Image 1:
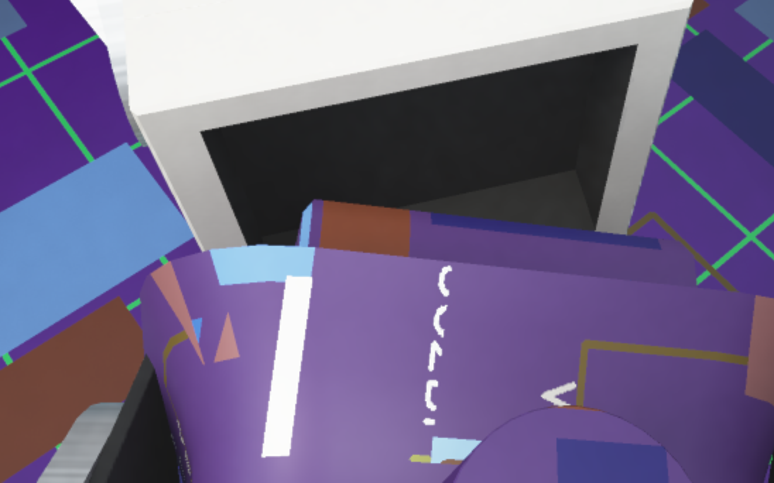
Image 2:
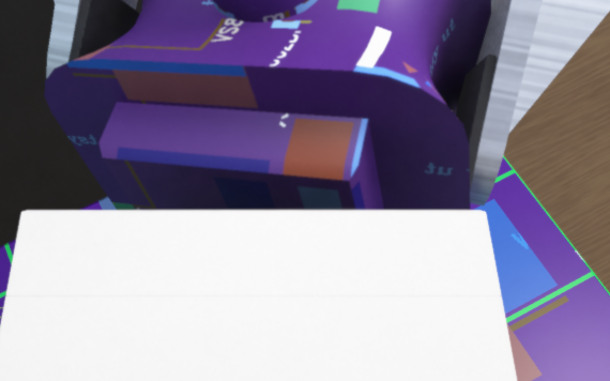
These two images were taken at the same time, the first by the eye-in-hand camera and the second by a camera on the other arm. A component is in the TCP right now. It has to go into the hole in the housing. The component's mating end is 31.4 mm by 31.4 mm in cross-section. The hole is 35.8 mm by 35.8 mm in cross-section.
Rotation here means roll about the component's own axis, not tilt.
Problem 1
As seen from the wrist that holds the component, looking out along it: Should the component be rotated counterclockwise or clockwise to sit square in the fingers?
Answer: counterclockwise
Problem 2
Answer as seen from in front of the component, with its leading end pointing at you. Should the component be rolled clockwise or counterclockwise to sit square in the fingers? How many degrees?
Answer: 13° clockwise
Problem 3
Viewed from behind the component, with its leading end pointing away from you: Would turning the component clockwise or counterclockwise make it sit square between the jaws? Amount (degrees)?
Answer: 13° counterclockwise
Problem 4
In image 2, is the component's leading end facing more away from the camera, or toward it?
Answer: toward
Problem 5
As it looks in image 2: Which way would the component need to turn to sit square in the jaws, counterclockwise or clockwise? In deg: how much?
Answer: 13° clockwise
